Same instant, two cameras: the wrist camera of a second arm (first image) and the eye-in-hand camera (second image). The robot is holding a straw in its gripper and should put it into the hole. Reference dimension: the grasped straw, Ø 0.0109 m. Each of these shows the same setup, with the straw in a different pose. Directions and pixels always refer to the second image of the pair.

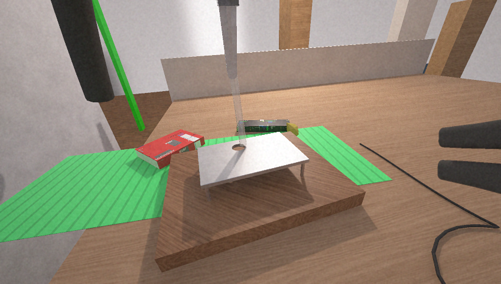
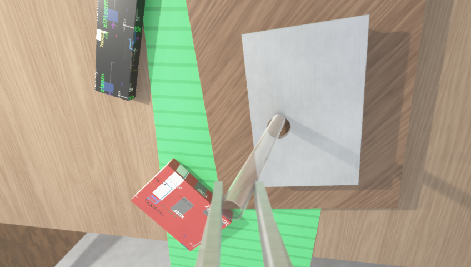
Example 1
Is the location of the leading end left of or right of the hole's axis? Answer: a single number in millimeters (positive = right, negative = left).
0.9
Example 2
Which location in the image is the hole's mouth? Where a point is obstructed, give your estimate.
[278, 127]
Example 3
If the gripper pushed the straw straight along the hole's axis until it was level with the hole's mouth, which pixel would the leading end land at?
[279, 119]
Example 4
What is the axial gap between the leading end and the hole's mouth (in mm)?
2.2 mm

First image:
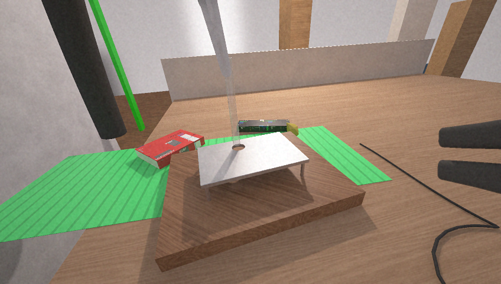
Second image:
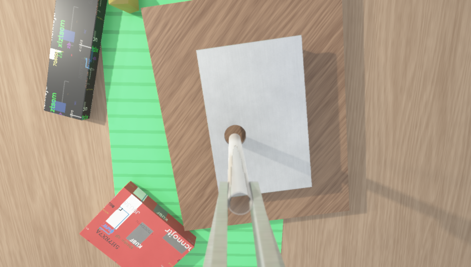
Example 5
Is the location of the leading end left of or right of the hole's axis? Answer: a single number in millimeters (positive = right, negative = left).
-0.6
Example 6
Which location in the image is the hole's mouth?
[235, 135]
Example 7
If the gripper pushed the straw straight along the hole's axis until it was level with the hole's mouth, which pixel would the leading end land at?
[234, 137]
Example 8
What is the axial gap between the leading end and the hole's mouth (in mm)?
5.0 mm
